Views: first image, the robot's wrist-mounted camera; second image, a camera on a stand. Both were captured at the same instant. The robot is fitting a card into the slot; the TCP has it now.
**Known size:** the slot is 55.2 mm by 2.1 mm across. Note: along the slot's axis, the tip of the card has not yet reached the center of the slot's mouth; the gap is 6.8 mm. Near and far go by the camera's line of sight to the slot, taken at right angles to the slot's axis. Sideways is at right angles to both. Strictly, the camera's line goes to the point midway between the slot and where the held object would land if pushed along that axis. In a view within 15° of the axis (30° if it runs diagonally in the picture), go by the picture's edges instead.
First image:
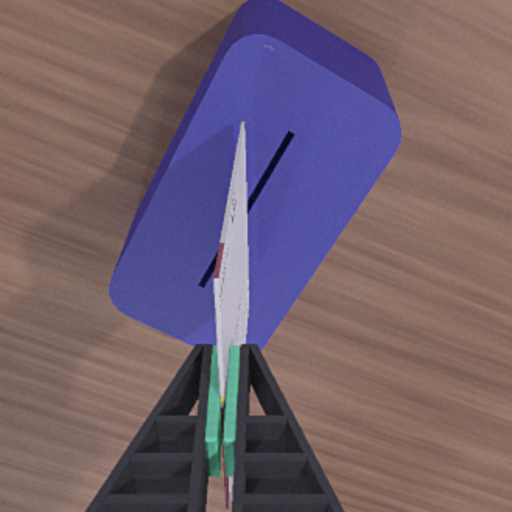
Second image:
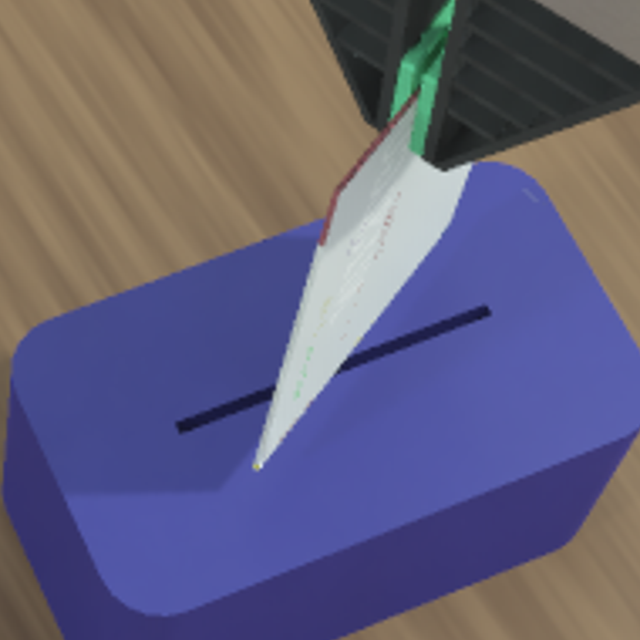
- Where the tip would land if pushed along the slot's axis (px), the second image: [346, 363]
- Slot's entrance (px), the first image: [243, 214]
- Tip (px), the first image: [245, 218]
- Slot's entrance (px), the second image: [335, 368]
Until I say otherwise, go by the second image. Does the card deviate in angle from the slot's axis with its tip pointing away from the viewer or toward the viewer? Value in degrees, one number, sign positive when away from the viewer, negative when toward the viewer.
-1
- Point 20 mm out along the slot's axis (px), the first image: [240, 245]
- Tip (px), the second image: [352, 344]
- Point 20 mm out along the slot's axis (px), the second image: [354, 313]
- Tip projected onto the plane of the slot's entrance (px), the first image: [246, 208]
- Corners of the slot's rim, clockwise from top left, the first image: [288, 131], [294, 135], [204, 287], [198, 284]
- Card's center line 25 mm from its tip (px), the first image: [240, 259]
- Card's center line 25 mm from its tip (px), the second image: [378, 270]
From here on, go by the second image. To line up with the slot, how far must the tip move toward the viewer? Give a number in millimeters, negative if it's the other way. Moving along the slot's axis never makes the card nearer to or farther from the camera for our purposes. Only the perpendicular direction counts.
+1.5
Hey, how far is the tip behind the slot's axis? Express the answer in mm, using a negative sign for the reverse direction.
+1.5
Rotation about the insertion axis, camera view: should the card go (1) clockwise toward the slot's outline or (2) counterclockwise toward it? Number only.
1
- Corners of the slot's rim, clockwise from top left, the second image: [175, 422], [484, 304], [491, 315], [181, 434]
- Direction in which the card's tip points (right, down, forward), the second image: [-0.02, 0.51, 0.86]
